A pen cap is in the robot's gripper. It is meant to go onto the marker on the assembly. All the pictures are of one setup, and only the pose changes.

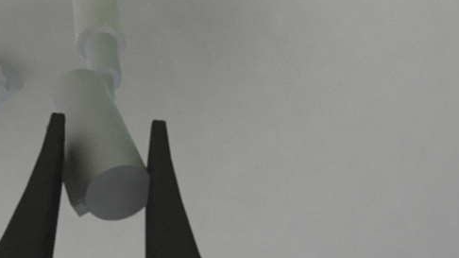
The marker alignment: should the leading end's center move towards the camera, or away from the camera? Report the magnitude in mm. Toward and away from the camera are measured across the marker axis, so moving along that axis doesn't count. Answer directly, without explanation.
away, 7.1 mm
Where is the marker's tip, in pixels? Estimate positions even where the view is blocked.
[109, 106]

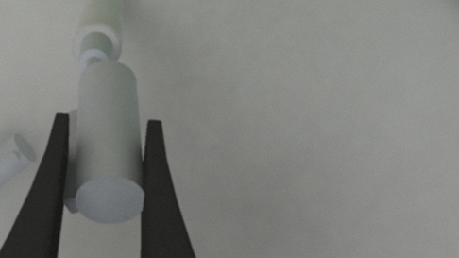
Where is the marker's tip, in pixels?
[92, 78]

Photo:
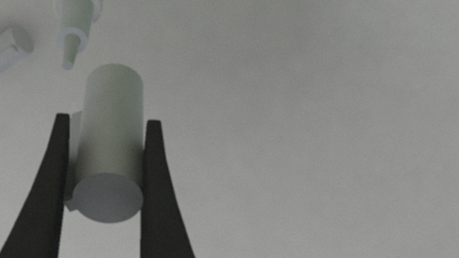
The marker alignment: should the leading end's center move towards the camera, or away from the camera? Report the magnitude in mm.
away, 1.2 mm
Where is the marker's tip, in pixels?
[67, 65]

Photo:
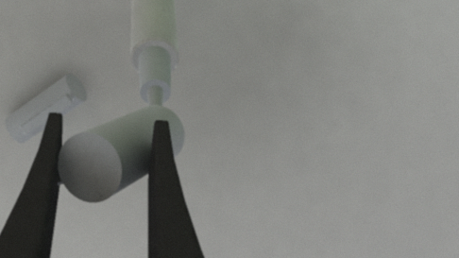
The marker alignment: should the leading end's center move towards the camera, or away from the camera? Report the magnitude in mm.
away, 3.8 mm
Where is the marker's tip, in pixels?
[155, 117]

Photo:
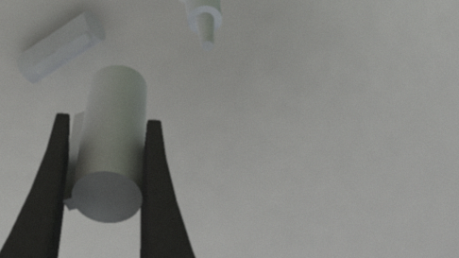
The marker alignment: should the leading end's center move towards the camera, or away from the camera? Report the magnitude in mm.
towards, 7.8 mm
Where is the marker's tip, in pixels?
[207, 46]

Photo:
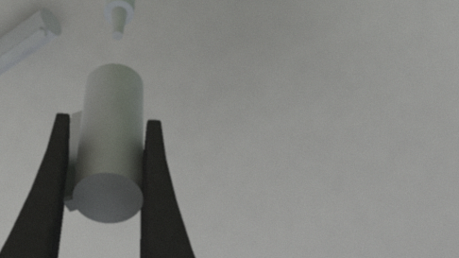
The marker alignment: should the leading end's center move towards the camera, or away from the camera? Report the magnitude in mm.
0.0 mm
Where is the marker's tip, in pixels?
[117, 35]

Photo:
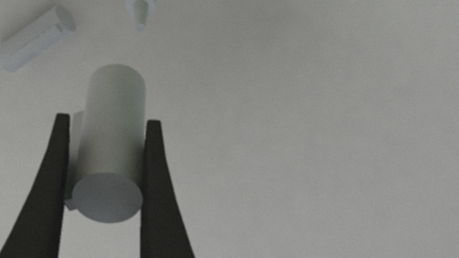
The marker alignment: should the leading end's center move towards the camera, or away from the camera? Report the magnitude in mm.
away, 0.3 mm
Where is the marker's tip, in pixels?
[140, 27]

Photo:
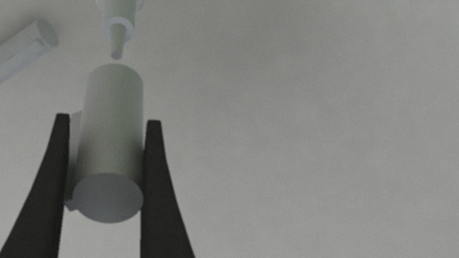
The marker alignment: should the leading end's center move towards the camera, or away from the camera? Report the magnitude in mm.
towards, 2.5 mm
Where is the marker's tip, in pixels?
[116, 55]
